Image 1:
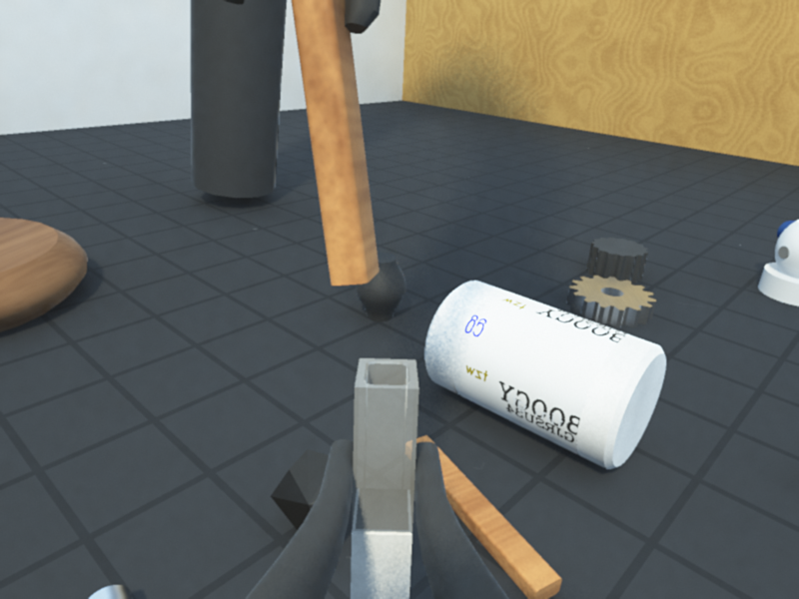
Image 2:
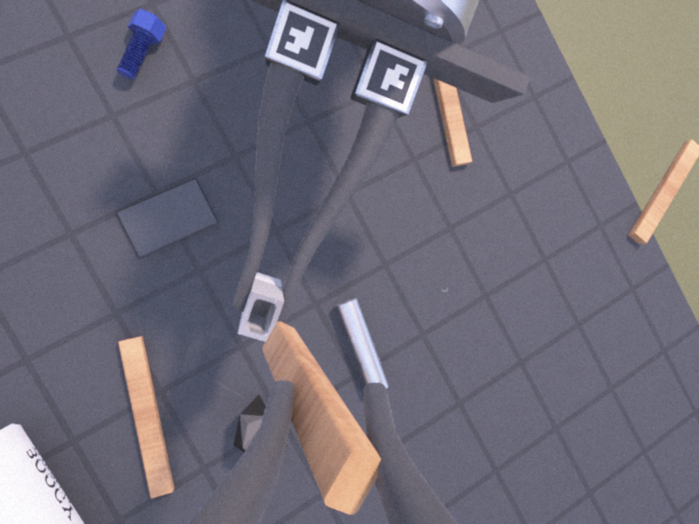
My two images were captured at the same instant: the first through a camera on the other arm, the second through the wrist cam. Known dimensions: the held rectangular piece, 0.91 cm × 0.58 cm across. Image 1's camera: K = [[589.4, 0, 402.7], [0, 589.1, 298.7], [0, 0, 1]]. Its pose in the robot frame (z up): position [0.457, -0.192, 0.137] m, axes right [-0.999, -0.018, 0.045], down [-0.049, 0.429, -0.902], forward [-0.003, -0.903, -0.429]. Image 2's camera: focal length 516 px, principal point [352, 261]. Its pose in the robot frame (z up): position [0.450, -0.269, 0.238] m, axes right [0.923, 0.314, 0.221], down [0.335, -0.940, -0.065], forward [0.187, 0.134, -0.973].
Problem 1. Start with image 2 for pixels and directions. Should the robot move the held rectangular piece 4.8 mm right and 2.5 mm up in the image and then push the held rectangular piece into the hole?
No. That move goes the wrong way. Tilt the held rectangular piece's rear end 8° left and 2° up in the image, pivoting on its tip. Roll it 11° counterclockwise, as seen from its rear end. Shift the held rectangular piece 4.8 mm left and 2.5 mm up in the image. Then guide it straight in.

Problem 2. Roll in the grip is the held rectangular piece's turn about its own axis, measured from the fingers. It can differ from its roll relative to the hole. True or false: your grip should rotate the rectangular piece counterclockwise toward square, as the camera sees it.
True

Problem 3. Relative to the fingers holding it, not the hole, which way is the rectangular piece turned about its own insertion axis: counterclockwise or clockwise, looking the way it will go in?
Clockwise

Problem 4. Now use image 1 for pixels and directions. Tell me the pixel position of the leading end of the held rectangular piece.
[356, 277]

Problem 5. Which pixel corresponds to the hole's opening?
[387, 372]

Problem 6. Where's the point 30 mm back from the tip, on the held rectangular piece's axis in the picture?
[329, 72]

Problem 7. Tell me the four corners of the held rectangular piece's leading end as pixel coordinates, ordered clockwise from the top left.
[329, 286], [346, 272], [380, 270], [366, 283]

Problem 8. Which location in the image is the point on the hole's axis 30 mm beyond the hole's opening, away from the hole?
[393, 181]

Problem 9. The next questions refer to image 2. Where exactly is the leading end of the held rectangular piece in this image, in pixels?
[278, 339]

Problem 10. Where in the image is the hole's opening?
[260, 317]

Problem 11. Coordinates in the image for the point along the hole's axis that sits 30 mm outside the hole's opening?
[259, 348]

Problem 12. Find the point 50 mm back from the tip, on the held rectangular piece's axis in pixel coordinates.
[326, 429]

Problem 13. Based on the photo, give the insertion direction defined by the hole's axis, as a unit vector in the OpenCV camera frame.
[-0.16, -0.13, 0.98]

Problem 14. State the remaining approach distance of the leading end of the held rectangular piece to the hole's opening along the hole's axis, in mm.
15.1 mm

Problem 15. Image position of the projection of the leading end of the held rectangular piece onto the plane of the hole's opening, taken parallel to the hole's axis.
[277, 325]

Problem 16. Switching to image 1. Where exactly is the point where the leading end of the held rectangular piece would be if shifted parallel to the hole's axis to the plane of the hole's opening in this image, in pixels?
[354, 369]

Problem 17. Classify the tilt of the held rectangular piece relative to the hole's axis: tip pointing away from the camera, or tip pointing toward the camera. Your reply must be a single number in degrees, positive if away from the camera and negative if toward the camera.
0
